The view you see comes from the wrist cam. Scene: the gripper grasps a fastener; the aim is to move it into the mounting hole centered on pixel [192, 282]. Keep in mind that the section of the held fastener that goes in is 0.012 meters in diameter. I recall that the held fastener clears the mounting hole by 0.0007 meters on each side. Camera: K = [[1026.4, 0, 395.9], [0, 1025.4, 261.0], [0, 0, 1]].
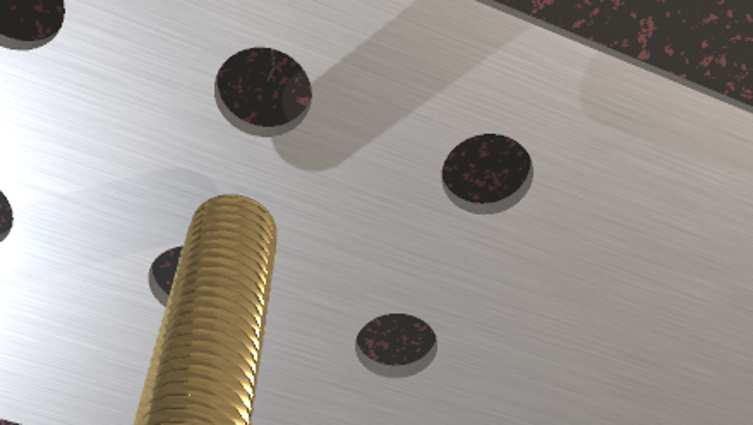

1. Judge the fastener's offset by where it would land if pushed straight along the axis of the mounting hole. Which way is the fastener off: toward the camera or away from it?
Toward the camera, 18.5 mm.
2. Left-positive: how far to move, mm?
4.1 mm
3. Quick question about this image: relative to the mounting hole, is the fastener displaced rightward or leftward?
It's displaced rightward.
